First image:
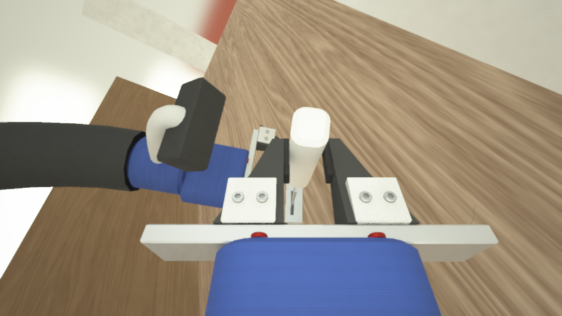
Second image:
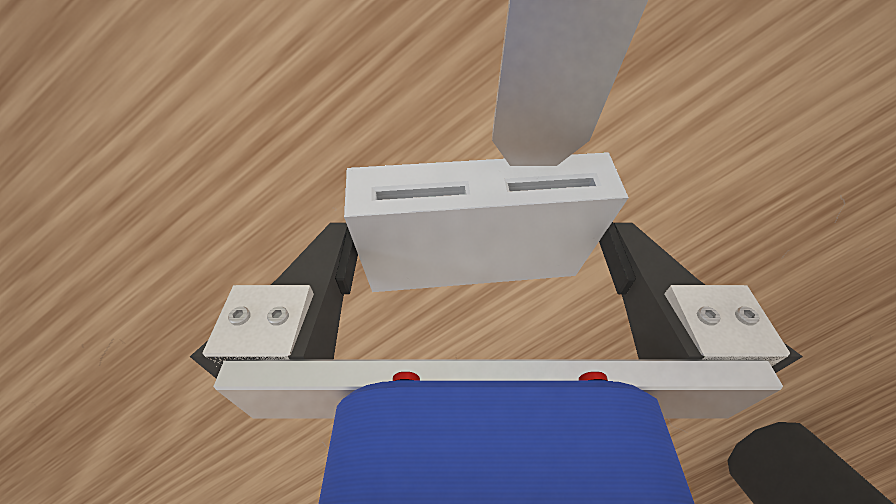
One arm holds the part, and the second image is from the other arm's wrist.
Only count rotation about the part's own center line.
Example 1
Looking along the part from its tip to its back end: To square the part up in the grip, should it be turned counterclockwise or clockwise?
Clockwise
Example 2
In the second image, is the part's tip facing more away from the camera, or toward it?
Away
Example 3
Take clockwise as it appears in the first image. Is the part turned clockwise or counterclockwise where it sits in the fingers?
Clockwise
